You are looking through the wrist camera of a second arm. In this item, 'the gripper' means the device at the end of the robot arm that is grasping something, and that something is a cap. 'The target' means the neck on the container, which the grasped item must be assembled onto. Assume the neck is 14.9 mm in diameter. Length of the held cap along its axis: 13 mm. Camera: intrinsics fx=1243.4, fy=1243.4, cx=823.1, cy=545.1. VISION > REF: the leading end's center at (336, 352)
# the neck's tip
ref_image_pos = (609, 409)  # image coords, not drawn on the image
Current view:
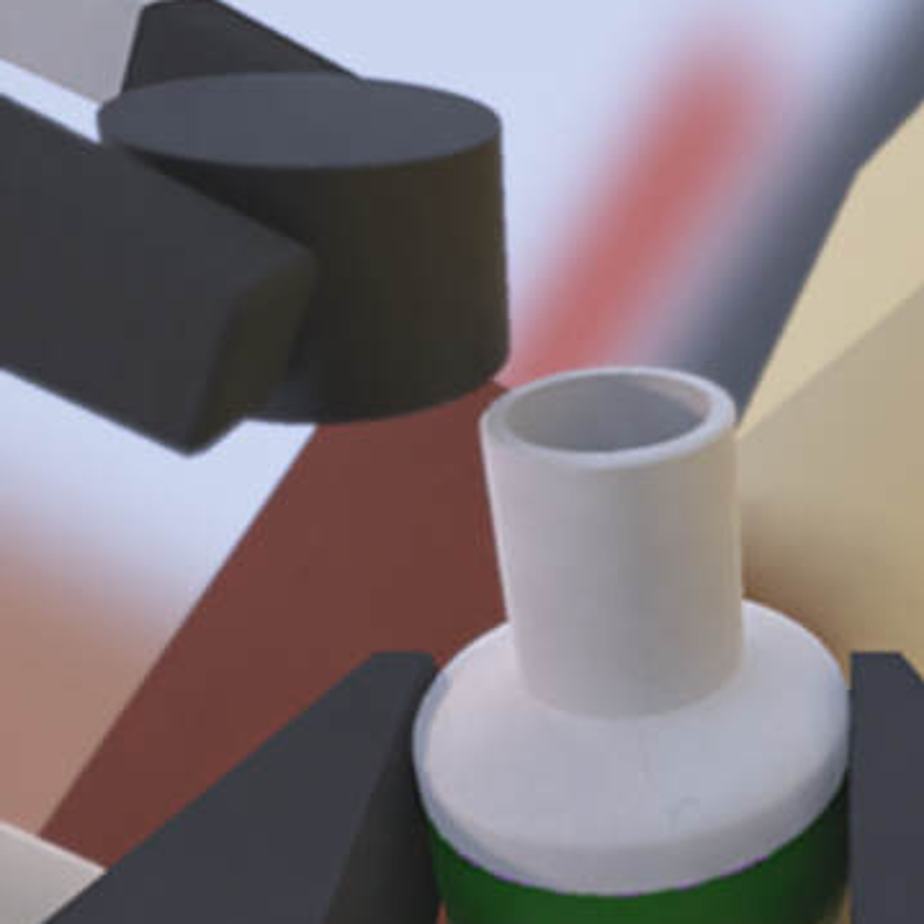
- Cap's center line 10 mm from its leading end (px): (315, 171)
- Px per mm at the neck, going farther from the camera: 6.8
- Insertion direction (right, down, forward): [0.00, 0.87, 0.48]
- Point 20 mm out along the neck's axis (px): (576, 46)
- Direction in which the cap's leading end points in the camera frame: [-0.09, 0.85, 0.52]
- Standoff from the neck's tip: 4.4 mm
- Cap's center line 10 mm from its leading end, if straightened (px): (300, 168)
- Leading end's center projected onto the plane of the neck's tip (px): (351, 425)
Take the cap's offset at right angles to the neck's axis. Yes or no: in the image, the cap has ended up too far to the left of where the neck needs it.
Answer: Yes
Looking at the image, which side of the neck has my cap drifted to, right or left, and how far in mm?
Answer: Left, 14.5 mm
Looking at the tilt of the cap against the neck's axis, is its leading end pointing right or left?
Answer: Left
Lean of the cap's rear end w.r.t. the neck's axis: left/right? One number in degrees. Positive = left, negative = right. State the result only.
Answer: -4
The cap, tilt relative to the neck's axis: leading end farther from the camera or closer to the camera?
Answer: Farther
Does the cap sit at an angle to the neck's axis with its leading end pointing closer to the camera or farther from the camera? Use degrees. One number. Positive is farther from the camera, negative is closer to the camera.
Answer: +4
